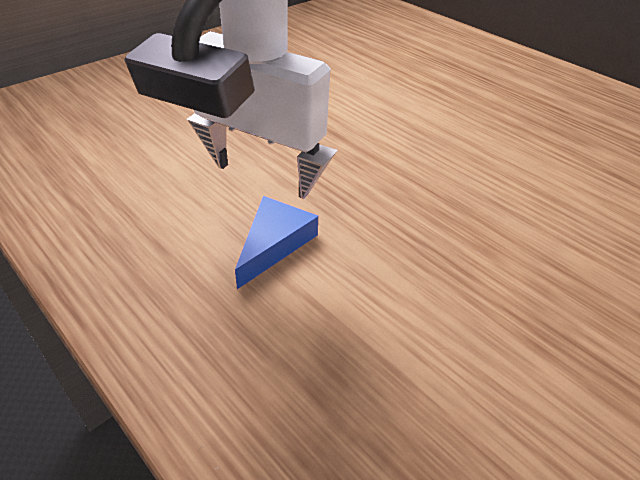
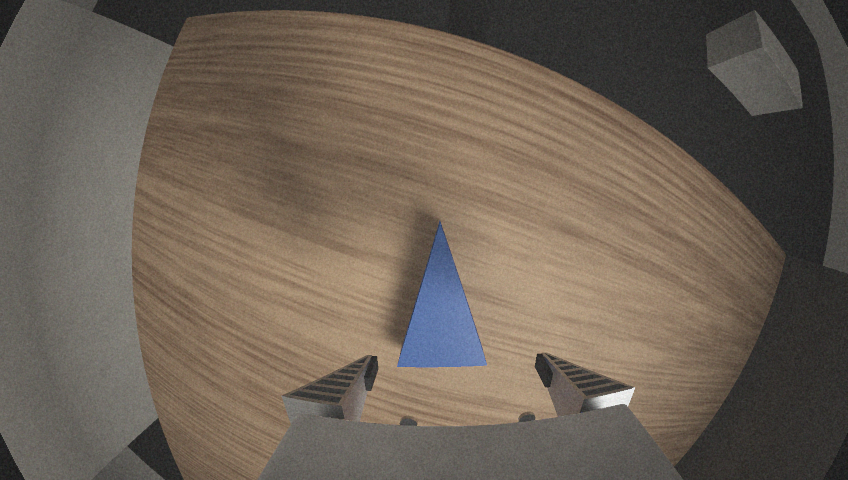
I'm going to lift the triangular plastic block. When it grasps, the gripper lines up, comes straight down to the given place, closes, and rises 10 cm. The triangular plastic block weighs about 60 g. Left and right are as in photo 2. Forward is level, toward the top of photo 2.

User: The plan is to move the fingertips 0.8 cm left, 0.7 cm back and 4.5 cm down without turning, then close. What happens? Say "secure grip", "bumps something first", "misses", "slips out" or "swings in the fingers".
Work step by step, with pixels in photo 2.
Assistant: Open fingertips: [380, 330] and [499, 330]
Their height above the table: 2.8 cm
Way in: clear.
Between the pads: nothing. They close 0.4 cm short of it.
Answer: misses
